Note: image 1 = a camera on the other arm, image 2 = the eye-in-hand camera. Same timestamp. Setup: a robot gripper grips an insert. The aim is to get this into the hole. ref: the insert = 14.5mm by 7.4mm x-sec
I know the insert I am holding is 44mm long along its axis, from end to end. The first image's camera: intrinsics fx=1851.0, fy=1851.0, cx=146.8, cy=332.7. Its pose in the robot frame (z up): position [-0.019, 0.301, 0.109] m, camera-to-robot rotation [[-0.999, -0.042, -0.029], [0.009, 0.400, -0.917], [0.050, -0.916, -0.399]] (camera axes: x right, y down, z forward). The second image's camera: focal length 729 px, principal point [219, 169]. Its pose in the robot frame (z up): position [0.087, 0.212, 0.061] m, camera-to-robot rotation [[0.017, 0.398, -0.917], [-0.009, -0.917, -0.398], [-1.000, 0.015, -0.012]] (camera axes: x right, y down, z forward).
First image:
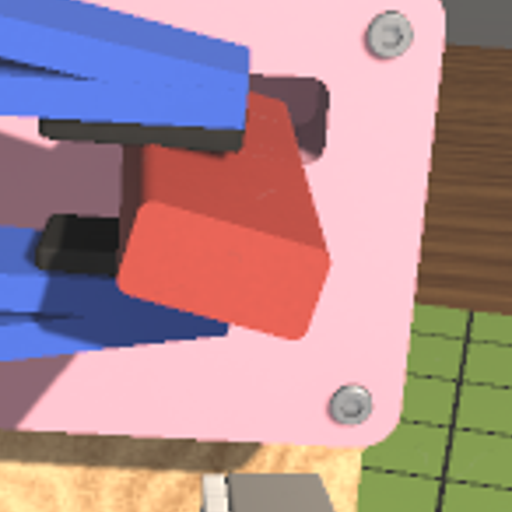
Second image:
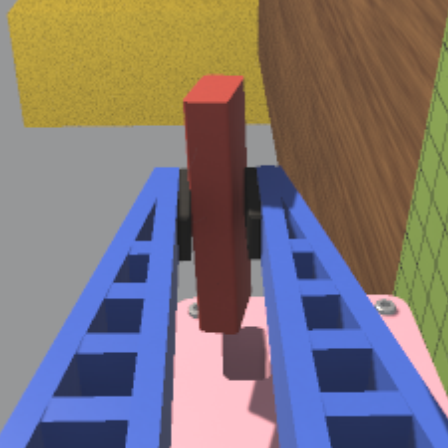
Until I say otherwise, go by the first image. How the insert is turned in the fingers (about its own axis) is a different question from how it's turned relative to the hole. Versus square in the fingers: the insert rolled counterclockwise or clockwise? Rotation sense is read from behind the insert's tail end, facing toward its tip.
clockwise
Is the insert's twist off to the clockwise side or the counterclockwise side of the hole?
clockwise
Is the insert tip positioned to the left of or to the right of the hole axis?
left
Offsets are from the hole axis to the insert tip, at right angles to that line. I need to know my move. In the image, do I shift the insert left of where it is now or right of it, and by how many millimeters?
Right of it, 4.1 mm
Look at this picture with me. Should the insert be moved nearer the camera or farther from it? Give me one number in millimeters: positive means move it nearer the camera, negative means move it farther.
-4.5 mm
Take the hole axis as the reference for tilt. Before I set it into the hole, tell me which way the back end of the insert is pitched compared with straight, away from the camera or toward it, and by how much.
Toward the camera by 2°
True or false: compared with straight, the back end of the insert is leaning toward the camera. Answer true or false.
true
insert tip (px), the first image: [205, 118]
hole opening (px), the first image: [247, 118]
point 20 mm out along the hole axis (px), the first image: [253, 181]
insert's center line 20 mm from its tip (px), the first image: [212, 178]
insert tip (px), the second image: [226, 309]
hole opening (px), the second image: [245, 352]
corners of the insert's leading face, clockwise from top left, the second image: [216, 287], [252, 290], [237, 335], [197, 331]
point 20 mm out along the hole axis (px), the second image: [246, 268]
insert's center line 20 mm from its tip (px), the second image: [221, 215]
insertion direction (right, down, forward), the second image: [0.01, 0.91, 0.43]
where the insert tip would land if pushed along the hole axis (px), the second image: [226, 368]
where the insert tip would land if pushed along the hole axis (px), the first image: [204, 78]
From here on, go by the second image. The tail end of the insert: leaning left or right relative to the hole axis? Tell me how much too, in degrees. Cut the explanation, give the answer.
left, 2°
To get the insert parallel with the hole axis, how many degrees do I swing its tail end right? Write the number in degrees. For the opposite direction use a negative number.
2
